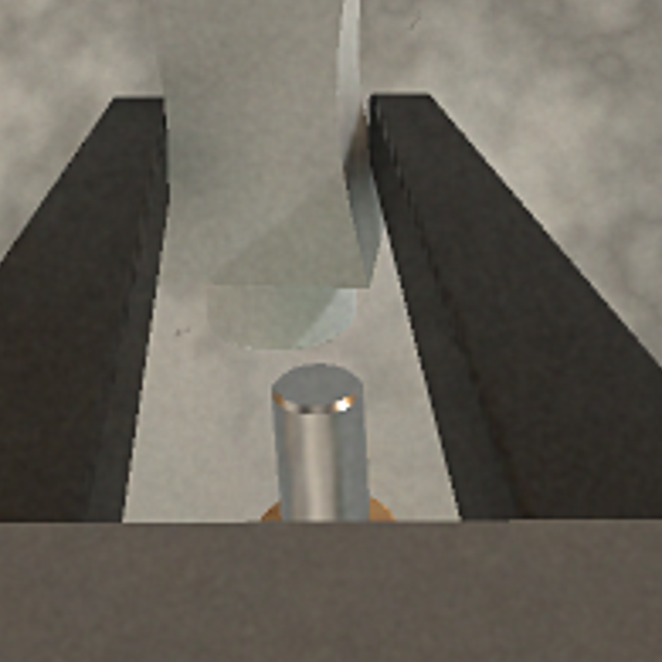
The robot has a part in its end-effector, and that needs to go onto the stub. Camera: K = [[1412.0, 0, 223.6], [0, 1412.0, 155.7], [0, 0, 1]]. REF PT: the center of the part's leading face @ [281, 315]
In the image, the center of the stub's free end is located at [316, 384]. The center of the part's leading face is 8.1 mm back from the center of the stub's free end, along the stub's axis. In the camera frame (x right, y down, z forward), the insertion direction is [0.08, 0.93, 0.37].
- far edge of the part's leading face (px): [279, 281]
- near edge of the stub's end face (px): [318, 405]
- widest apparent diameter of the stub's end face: 81 px
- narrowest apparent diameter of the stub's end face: 42 px
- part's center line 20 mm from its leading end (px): [268, 126]
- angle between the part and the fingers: 86 degrees
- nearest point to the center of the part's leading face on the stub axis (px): [311, 312]
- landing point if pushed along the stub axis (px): [287, 386]
